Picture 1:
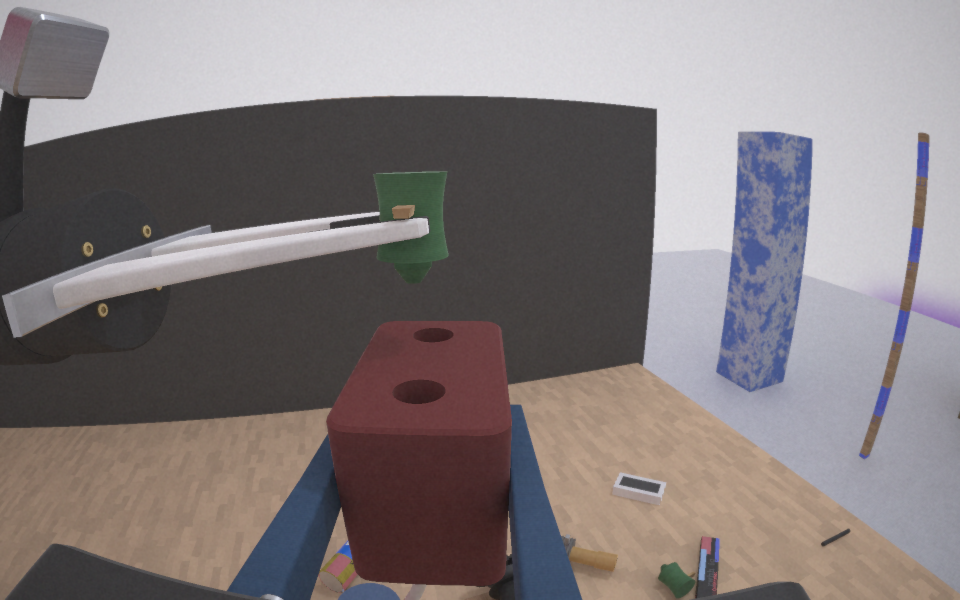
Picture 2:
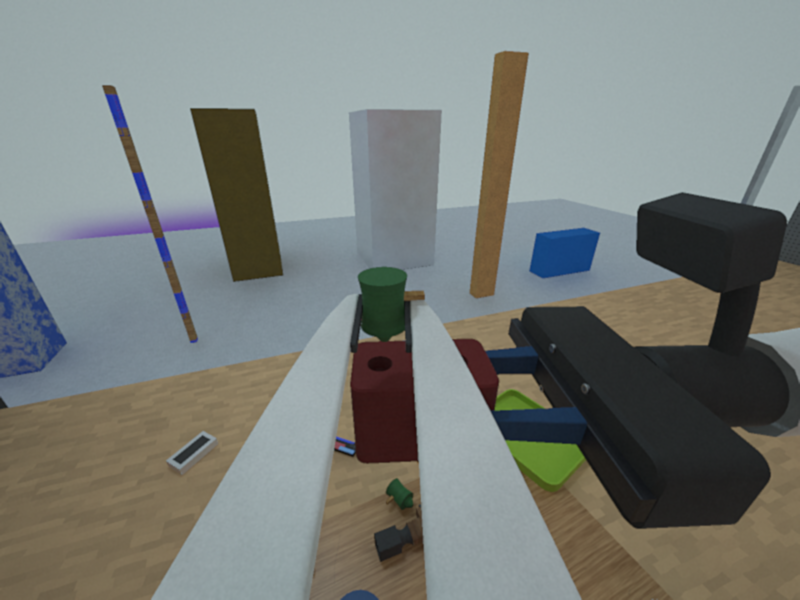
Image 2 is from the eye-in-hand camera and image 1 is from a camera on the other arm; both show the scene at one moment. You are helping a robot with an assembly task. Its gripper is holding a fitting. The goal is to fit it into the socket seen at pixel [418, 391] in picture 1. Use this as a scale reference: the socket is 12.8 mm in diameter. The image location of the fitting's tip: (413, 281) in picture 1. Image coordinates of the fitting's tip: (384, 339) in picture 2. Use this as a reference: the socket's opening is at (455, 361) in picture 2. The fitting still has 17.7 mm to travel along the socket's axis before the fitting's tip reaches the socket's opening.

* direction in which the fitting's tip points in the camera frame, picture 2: [0.01, 0.89, 0.45]
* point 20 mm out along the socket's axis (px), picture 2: (458, 327)
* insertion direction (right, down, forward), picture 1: [0.00, 0.96, 0.28]
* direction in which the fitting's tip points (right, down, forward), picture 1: [0.00, 0.96, 0.28]
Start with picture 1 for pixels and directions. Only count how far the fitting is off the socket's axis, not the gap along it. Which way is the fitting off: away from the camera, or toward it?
away
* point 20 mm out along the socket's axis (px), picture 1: (415, 311)
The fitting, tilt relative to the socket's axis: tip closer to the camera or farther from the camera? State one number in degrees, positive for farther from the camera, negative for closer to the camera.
0
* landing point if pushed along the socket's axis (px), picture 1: (415, 337)
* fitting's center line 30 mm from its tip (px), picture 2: (382, 280)
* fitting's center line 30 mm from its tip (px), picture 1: (410, 179)
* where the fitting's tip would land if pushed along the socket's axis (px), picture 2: (385, 369)
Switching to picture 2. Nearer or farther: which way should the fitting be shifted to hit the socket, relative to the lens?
Farther
